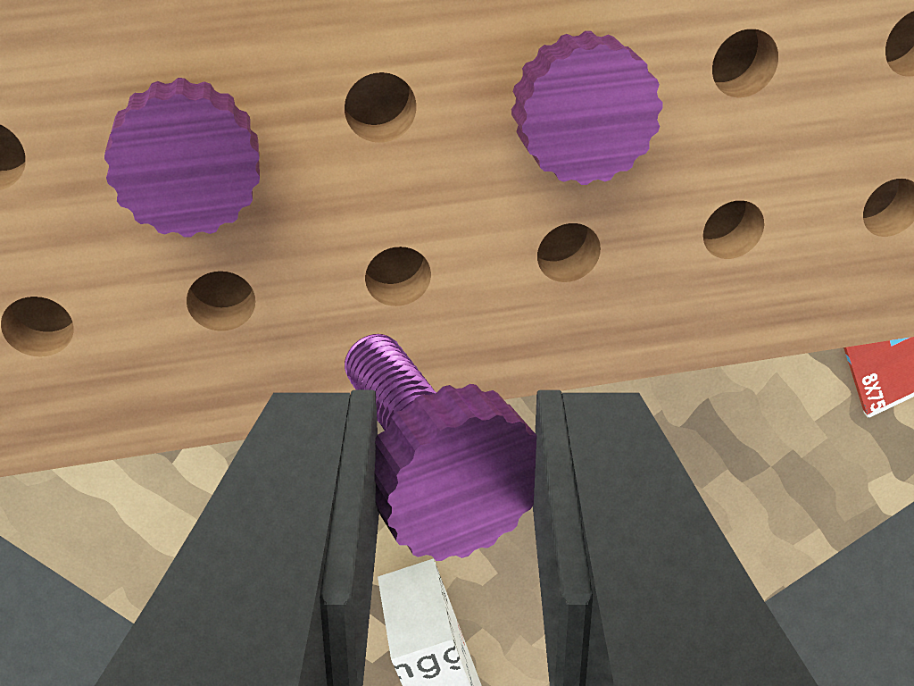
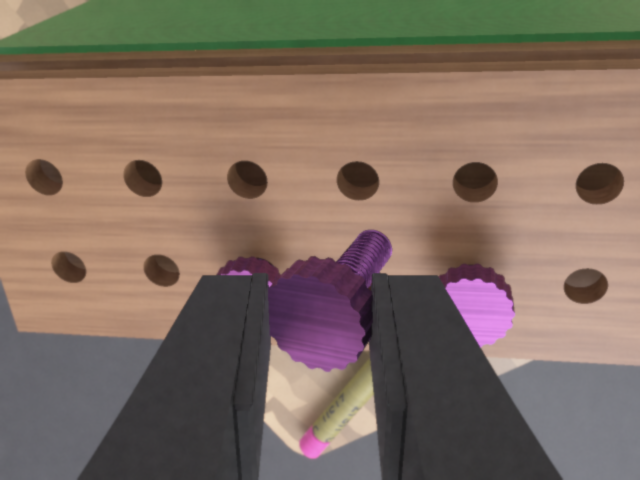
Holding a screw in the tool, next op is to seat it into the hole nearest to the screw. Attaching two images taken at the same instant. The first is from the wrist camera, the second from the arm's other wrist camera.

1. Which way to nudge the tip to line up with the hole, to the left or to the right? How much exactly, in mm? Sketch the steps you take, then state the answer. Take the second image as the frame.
Tip at (374, 246), hole at (357, 181)
Gap along the axis ≈ 19.7 mm
Pushed straight in, it lands at (386, 190)
Its miss has a component of 30.2 px to the right
Scale that way ≈ 5.72 px/mm
Offset = 30.2 / 5.72 = 5.3 mm
Answer: 5.3 mm left
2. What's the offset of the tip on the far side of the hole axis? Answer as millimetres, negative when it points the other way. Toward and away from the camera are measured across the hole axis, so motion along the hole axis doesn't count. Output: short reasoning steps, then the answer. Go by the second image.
The second image: tip at (374, 246), hole at (357, 181)
The first image: tip at (371, 359), hole at (398, 276)
Let g be the gap along the axis, d the offset away from the second image's camera, and s the offset to the right in the second image
s ≈ 5.3 mm
In the second image it looks 8.6 mm out along the axis: 0.43 g + 0.9 d - 0.04 s = 8.6
In the first image it looks 7.0 mm out along the axis: 0.47 g - 0.81 d - 0.35 s = 7.0
Solving: g = 19.6 mm, d = 0.4 mm
Answer: 0.4
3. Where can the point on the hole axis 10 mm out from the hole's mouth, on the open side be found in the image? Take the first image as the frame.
(410, 319)
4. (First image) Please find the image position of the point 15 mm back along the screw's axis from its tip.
(433, 442)
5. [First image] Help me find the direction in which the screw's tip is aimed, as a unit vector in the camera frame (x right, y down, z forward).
[-0.42, -0.47, 0.78]
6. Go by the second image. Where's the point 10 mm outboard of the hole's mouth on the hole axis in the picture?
(350, 206)
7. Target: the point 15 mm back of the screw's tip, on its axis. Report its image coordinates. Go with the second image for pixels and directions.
(334, 295)
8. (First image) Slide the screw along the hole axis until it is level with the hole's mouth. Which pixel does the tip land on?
(353, 269)
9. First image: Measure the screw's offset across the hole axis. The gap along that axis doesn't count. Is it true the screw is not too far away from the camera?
Yes
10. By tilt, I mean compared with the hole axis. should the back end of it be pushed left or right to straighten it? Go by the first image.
left
